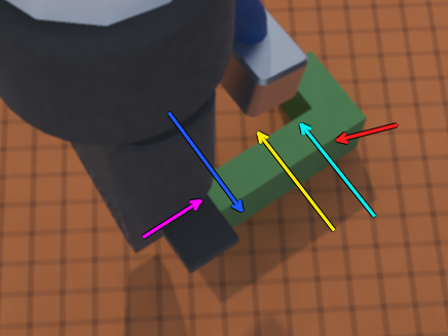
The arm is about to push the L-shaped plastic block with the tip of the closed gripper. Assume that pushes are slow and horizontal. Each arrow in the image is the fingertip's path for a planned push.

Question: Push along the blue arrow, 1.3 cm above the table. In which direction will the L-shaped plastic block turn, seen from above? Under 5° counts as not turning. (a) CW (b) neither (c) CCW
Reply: c

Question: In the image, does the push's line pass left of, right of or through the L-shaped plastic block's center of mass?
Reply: Left of it

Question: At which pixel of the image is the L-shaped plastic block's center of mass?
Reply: (283, 150)

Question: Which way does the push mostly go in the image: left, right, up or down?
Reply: down

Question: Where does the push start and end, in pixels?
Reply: From (169, 113) to (241, 210)
